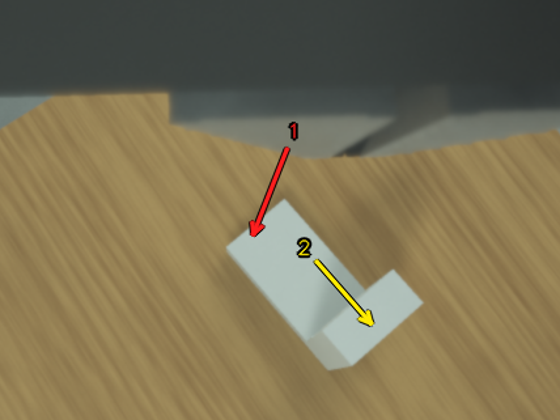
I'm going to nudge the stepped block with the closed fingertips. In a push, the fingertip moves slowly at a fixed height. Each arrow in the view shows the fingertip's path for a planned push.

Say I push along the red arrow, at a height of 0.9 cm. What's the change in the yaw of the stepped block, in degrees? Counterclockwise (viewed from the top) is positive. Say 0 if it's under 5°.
19
